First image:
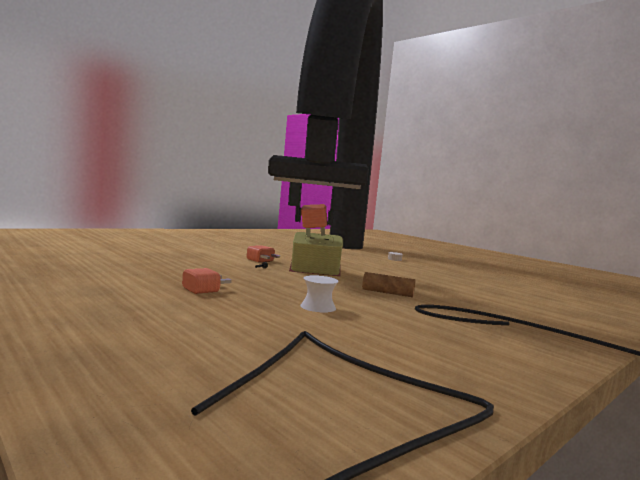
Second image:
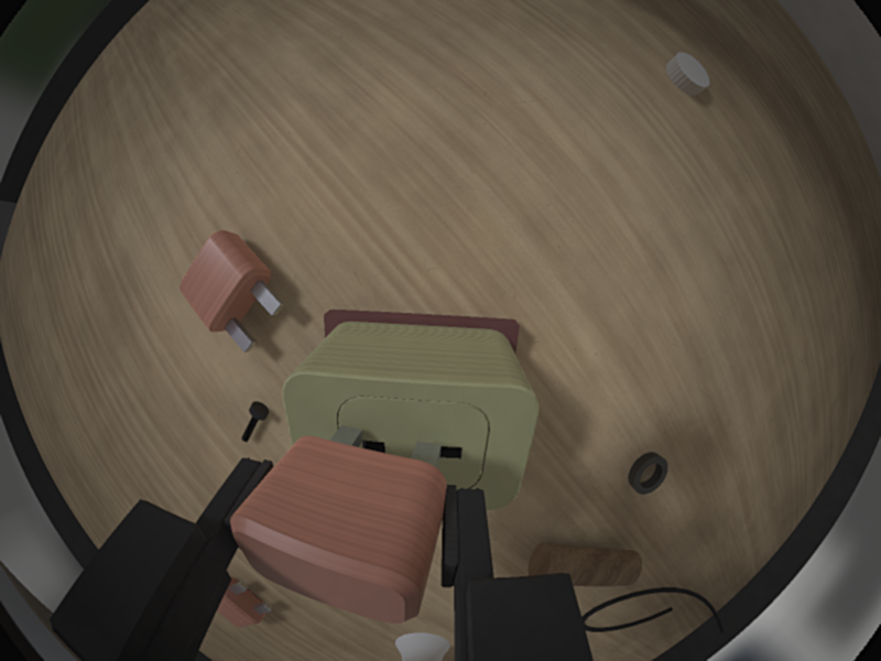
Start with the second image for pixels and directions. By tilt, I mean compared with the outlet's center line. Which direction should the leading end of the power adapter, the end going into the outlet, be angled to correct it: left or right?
left

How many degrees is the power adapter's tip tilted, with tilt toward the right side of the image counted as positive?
9°

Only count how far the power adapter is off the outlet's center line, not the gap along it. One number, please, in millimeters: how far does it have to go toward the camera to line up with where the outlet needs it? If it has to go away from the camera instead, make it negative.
-4.0 mm

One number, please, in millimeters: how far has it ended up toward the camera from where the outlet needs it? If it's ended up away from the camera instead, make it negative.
+4.0 mm

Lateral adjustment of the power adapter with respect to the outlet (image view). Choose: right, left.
Right

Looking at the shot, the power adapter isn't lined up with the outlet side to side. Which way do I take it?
Right

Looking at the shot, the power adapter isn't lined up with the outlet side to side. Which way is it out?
Left
